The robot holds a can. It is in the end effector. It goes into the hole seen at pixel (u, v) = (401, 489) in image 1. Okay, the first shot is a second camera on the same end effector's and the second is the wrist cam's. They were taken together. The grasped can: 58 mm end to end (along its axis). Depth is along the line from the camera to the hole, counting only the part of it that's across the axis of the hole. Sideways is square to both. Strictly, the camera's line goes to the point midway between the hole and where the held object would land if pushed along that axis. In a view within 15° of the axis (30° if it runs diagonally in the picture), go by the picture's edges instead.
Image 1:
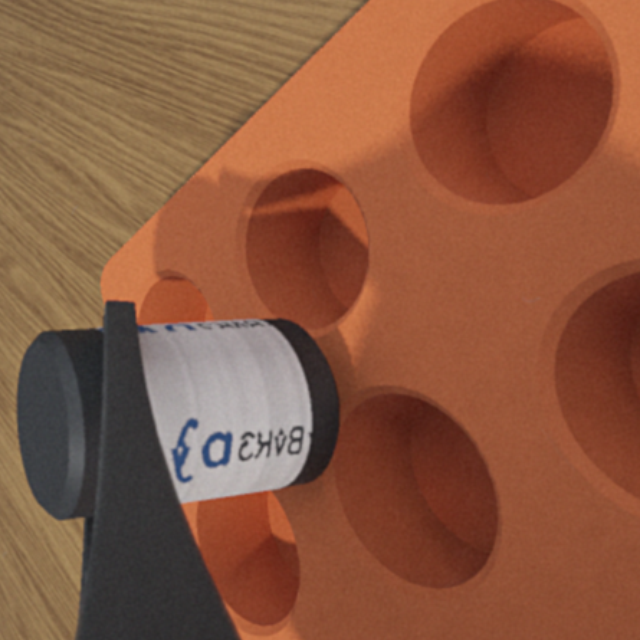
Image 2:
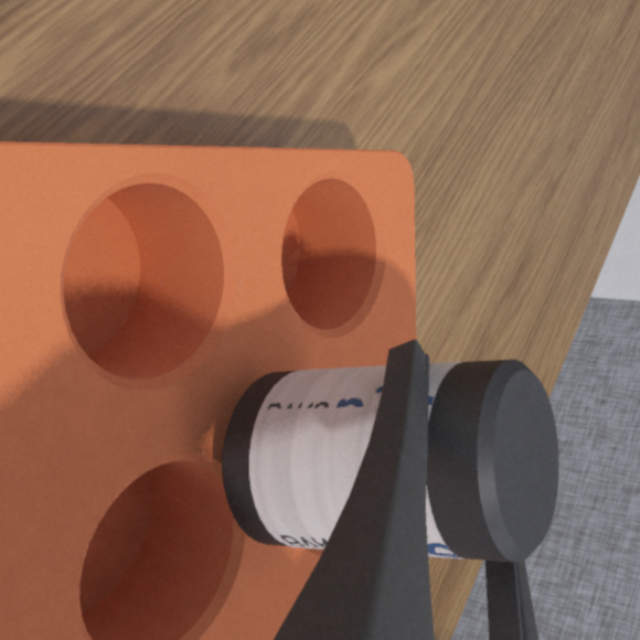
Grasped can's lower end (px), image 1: [292, 398]
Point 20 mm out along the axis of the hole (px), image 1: [330, 509]
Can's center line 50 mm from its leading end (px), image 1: [77, 420]
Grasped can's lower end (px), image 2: [272, 456]
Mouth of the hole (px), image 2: [170, 559]
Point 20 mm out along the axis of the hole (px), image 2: [247, 586]
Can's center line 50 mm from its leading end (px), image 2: [490, 457]
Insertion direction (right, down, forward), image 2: [-0.85, -0.04, 0.53]
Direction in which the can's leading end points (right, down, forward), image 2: [-0.88, 0.11, 0.46]
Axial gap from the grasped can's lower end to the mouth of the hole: 4.6 mm
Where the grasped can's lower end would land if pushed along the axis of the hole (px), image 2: [256, 452]
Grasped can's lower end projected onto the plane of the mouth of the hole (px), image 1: [307, 396]

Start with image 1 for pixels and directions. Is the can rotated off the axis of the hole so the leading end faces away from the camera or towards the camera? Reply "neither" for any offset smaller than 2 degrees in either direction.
Towards

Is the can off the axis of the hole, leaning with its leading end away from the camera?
No

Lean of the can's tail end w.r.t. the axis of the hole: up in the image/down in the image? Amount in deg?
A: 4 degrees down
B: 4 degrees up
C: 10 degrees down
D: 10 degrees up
B

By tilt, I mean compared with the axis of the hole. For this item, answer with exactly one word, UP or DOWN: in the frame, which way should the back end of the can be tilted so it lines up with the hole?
DOWN

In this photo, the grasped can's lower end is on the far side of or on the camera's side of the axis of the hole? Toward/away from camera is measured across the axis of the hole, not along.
Far side

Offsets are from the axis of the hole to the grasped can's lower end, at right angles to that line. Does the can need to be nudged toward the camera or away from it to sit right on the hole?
Toward it

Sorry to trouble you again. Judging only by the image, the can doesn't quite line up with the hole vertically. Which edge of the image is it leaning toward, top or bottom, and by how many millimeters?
Top, 21.6 mm
